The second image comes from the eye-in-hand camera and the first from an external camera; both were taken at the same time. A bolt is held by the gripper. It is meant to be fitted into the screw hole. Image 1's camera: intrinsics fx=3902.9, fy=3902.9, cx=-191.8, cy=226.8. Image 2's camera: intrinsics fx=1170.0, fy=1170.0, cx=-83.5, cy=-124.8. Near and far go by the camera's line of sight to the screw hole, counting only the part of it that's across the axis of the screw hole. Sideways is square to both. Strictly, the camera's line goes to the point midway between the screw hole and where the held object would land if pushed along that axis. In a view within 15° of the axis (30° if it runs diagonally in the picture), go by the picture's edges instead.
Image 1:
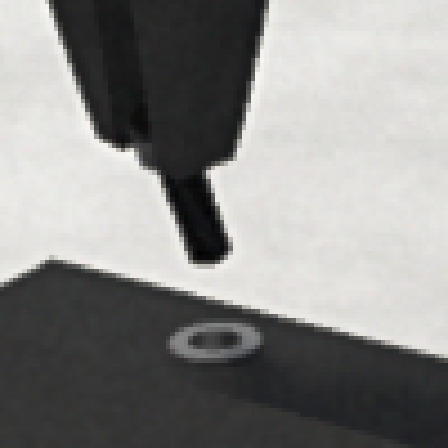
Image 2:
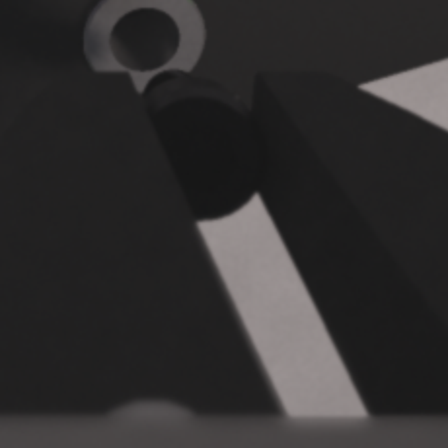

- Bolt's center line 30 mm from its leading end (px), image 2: [198, 153]

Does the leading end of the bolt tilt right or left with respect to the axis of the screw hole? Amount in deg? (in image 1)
Right, 11.8 deg

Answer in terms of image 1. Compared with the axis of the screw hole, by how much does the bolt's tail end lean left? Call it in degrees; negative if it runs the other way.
11.8
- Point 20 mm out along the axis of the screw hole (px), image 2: [178, 116]
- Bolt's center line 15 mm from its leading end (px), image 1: [187, 187]

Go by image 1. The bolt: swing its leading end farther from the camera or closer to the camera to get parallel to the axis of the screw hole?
Closer

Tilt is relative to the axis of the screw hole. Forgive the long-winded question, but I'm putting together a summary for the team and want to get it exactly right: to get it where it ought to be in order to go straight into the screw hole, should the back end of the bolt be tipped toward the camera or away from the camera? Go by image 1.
Away
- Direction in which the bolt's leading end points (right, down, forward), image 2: [0.14, 0.03, 0.99]
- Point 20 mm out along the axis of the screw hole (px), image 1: [208, 231]
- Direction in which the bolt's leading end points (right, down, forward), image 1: [0.32, 0.74, 0.60]
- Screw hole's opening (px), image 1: [215, 339]
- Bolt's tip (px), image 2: [174, 101]
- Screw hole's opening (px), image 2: [144, 39]

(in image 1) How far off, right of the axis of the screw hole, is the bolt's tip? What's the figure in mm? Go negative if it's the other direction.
0.1
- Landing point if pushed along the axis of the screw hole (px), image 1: [216, 338]
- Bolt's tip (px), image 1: [210, 252]
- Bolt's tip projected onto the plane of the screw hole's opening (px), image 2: [148, 42]

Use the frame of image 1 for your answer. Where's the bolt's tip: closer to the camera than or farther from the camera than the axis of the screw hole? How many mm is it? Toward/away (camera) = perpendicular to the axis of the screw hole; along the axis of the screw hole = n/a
Farther, 0.6 mm

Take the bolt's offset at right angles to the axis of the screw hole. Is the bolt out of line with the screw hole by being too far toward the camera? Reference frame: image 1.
No

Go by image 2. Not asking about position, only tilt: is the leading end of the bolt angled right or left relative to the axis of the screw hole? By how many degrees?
Left, 0.1 deg

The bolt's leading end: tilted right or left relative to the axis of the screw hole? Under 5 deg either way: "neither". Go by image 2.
neither
